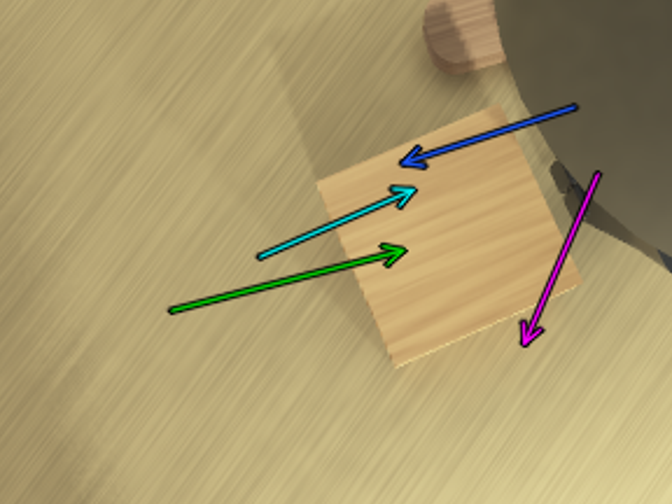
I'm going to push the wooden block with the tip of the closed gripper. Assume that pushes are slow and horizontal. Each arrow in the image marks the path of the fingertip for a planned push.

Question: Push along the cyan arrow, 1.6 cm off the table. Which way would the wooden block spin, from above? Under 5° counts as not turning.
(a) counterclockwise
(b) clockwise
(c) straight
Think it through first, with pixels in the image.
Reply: The push goes from (259, 256) to (413, 190).
In the image, it goes mostly right.
The center of mass is at (444, 243). Projected to the push's height, it's at (442, 247).
The push's line passes above the center of mass.
Pushing right, above the center of mass, turns it clockwise.
Answer: b
